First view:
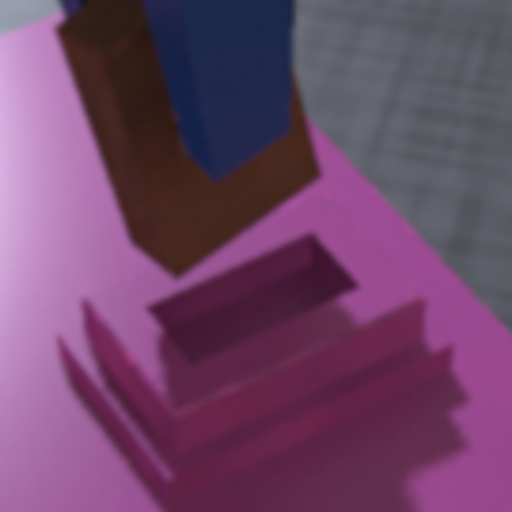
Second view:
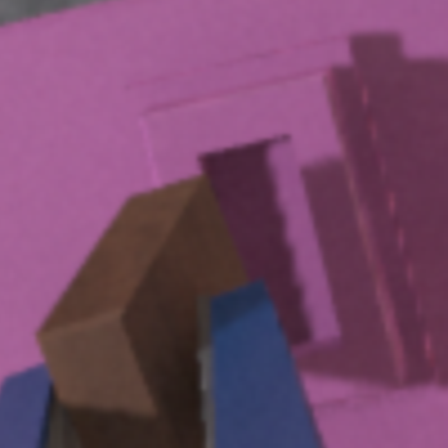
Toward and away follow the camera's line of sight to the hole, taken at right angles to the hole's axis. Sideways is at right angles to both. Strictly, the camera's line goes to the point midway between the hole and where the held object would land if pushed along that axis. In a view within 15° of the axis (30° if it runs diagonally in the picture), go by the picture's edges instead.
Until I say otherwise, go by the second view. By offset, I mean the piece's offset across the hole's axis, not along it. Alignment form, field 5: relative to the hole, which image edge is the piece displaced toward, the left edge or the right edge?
Left edge
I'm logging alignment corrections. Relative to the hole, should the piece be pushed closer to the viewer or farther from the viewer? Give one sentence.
It should be pushed closer to the viewer.
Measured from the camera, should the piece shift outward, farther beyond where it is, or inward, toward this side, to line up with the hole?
Inward
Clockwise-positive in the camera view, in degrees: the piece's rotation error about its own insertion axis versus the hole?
-6°
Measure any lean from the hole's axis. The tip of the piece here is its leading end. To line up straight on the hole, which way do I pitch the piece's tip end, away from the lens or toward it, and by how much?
Away from the lens, 12°
